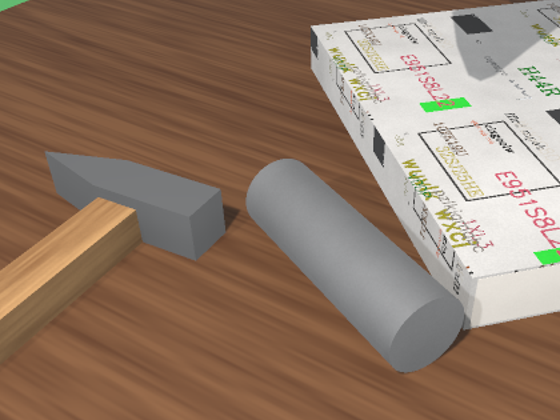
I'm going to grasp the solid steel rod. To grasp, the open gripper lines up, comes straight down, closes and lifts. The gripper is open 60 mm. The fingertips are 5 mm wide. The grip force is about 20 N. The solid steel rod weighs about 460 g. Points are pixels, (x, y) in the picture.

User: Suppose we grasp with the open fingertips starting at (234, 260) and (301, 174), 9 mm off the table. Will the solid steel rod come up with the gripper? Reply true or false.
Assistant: false
